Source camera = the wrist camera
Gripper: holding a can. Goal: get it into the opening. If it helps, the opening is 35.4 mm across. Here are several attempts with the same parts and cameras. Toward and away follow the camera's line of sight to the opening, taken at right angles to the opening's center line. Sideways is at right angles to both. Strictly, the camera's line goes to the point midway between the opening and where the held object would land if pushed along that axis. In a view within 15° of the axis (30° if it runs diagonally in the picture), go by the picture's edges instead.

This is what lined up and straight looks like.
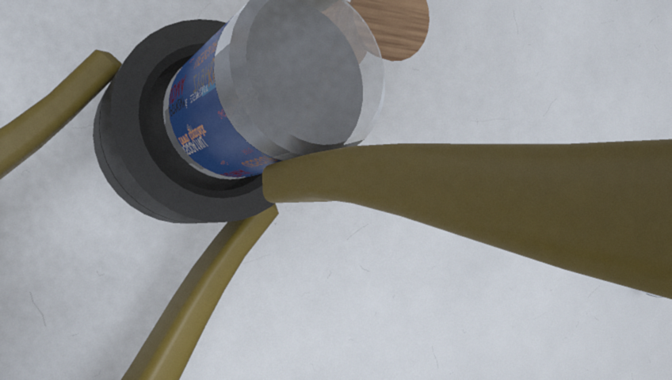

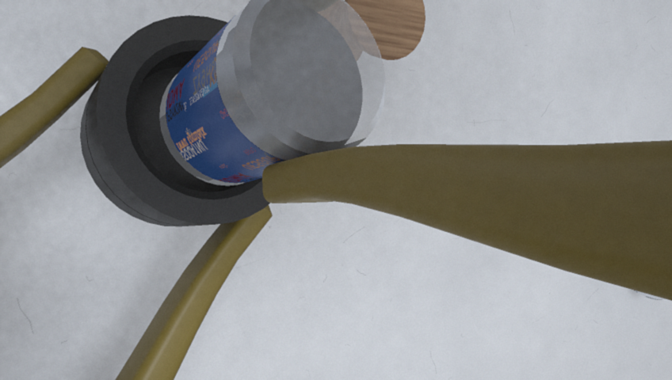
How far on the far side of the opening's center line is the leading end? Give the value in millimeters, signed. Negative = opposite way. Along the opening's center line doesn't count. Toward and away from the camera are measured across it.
1.2
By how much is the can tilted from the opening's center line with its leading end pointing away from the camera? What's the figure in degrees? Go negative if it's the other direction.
-2
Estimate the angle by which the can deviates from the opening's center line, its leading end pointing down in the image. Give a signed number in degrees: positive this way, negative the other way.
1
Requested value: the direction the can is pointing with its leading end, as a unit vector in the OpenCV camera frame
[-0.55, 0.11, 0.83]

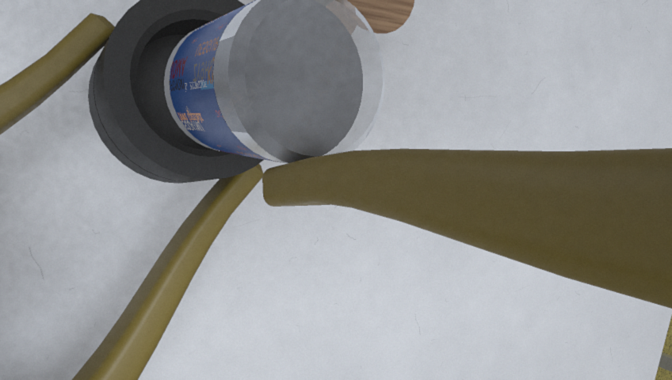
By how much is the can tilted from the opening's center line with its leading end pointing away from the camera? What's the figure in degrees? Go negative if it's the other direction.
5
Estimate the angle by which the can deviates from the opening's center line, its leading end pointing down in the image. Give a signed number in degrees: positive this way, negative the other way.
-7
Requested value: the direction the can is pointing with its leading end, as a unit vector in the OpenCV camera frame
[-0.52, -0.13, 0.85]

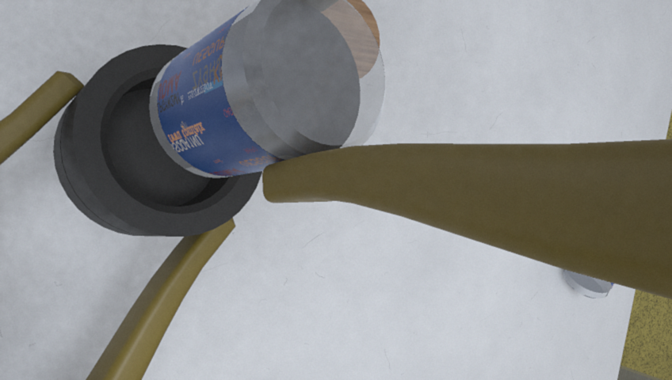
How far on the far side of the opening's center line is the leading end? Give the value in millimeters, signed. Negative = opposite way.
3.1
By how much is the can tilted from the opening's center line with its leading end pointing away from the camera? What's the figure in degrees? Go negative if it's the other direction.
-2
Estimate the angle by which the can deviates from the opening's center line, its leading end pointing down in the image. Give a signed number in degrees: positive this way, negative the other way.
-1
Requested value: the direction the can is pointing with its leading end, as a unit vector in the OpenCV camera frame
[-0.62, 0.06, 0.78]

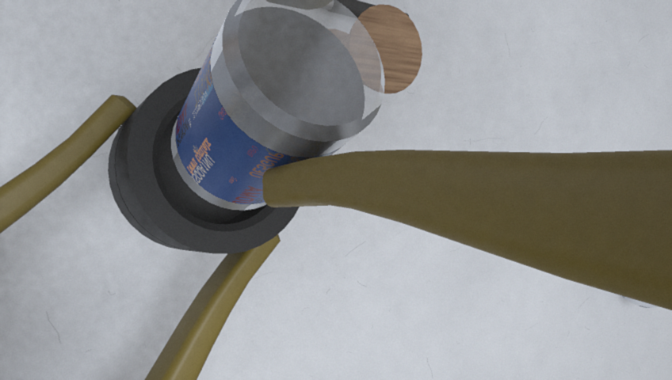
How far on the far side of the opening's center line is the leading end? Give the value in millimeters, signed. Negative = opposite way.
-3.2
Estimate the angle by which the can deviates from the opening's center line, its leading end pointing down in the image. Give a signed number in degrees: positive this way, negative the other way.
14
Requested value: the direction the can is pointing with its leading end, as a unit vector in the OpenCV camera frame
[-0.46, 0.30, 0.84]

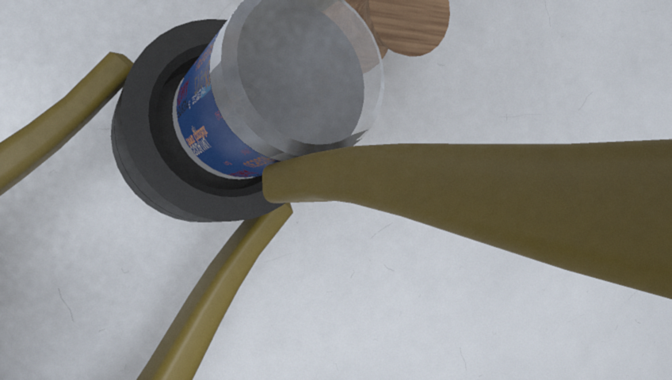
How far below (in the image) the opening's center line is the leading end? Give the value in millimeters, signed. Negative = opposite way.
0.1
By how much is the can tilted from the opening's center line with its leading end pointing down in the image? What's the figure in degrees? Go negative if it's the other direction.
0
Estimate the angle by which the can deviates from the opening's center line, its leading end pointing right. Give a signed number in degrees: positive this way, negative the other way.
0
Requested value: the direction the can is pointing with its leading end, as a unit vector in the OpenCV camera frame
[-0.46, 0.07, 0.89]

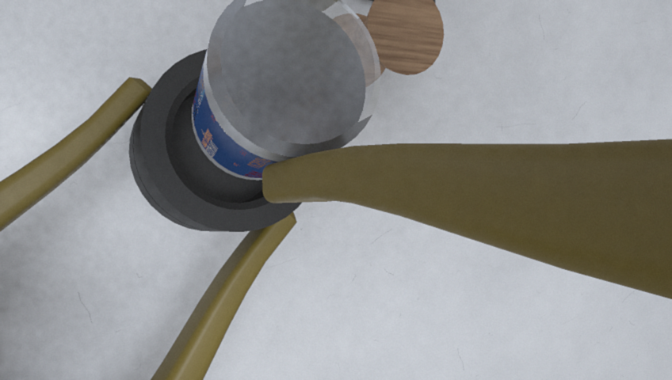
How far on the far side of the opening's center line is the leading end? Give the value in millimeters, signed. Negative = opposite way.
1.4
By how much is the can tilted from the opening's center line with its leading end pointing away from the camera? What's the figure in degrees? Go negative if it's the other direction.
7
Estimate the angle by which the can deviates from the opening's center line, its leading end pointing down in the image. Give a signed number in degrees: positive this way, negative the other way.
4
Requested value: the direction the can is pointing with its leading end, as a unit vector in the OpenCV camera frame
[-0.32, 0.07, 0.94]

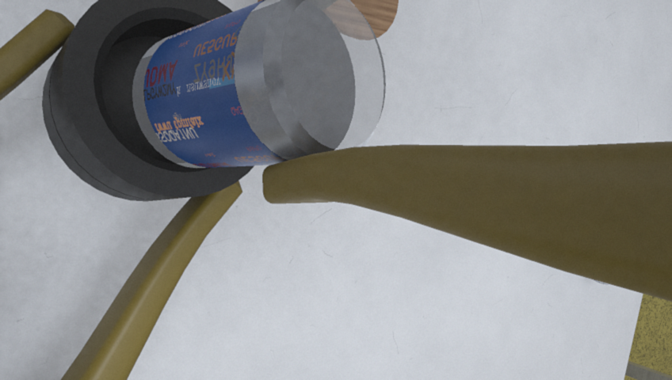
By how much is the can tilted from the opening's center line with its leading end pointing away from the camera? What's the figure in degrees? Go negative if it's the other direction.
-8
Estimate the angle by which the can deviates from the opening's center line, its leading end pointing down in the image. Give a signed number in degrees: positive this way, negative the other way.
-8
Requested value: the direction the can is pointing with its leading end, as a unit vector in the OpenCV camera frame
[-0.74, 0.00, 0.68]
